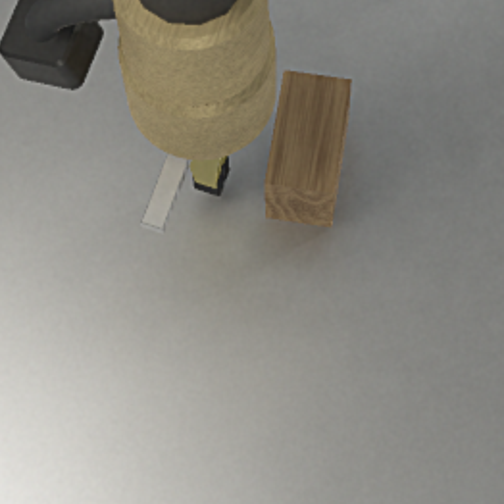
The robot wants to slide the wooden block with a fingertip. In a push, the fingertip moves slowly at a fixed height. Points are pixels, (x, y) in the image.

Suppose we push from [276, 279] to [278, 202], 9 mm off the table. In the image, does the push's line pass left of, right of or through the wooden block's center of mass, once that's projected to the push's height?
Left of it

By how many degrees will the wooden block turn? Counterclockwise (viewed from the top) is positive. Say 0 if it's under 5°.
-12
